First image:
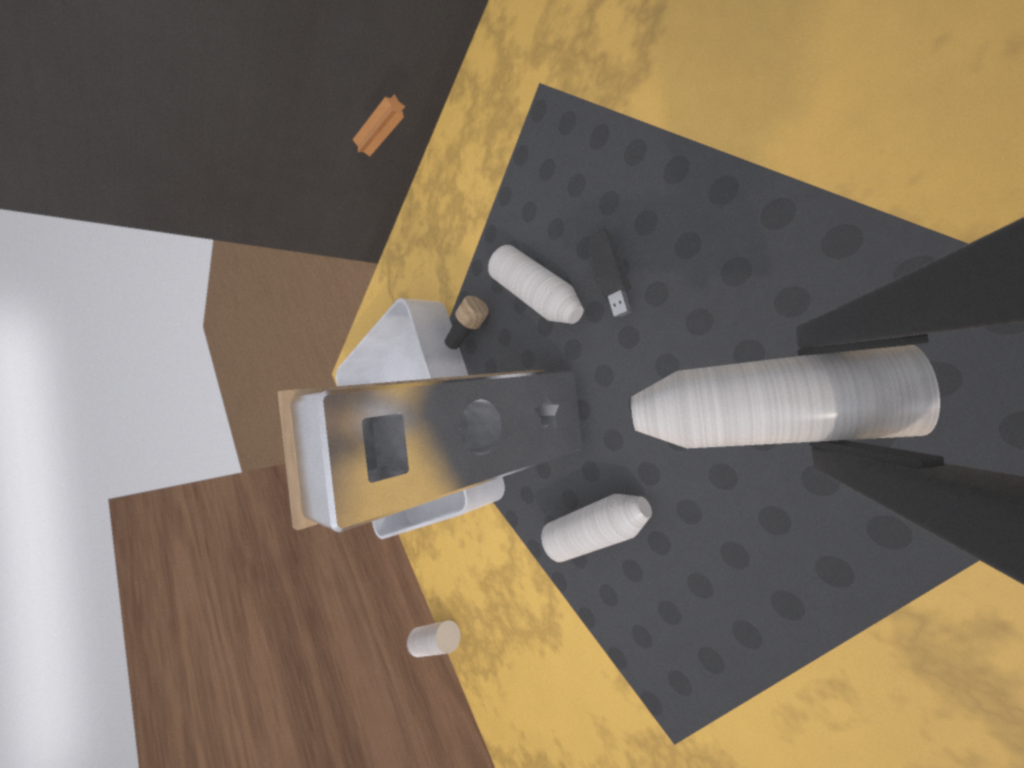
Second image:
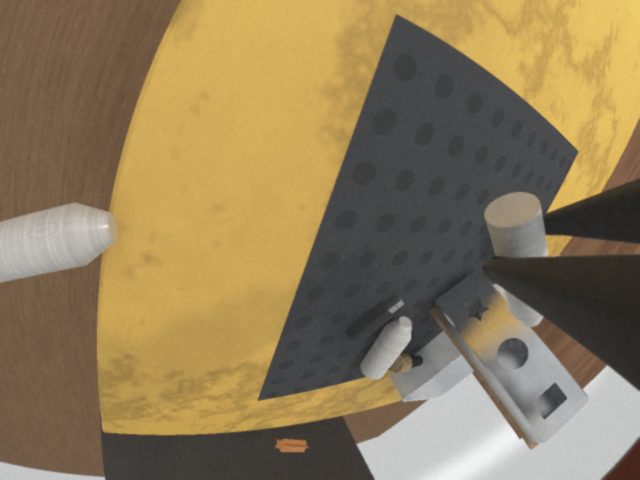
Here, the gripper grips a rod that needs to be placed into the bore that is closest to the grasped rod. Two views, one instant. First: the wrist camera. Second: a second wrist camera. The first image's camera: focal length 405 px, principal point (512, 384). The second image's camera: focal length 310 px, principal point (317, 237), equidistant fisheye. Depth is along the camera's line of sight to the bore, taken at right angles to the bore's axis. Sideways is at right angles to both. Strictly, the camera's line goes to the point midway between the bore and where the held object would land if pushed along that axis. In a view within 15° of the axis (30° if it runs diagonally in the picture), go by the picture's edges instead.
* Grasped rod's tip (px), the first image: (634, 413)
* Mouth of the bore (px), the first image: (481, 427)
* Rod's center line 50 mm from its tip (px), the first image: (819, 397)
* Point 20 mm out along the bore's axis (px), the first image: (512, 426)
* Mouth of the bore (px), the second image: (513, 353)
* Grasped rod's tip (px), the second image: (531, 318)
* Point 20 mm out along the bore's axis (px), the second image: (517, 345)
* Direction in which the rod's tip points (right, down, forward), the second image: [0.51, 0.77, 0.38]
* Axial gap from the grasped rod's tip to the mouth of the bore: 77.3 mm
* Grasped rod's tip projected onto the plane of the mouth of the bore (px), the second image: (509, 358)
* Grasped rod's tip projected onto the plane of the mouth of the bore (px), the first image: (478, 418)

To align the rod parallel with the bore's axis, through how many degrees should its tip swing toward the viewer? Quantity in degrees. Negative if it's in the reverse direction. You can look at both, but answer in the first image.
-22

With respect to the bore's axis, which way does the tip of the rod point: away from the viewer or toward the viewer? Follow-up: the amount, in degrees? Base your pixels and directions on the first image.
Toward, 22°

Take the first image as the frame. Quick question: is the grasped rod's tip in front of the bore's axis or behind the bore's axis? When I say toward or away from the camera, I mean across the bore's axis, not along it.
In front

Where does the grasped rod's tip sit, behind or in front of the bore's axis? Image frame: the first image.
In front

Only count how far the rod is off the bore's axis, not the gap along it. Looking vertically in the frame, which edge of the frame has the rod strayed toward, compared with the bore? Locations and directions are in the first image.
The top edge

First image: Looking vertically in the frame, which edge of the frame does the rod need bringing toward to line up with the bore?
The bottom edge

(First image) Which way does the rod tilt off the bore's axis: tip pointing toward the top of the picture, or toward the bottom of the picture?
Down

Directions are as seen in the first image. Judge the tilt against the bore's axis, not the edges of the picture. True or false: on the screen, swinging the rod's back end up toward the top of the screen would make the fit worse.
True

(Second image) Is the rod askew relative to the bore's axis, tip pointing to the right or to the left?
Right

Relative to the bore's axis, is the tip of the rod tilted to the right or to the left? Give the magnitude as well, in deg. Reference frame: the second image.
Right, 21°
